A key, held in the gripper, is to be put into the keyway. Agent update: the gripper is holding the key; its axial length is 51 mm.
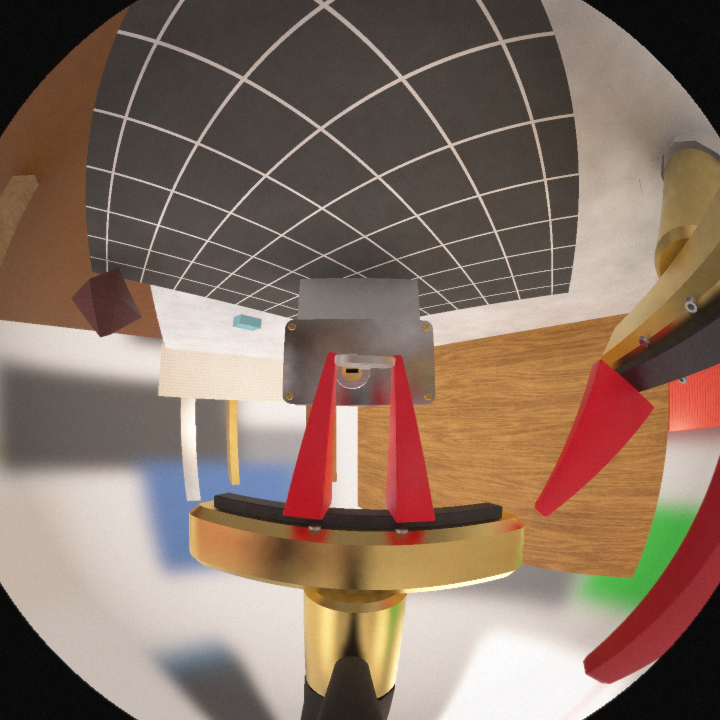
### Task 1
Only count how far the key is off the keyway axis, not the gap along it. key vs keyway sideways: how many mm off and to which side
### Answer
7.1 mm, right

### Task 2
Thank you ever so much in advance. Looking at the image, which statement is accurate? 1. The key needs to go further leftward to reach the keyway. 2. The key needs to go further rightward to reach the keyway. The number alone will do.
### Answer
1

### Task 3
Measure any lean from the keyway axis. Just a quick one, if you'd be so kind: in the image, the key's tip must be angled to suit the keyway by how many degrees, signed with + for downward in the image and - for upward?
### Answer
+2°
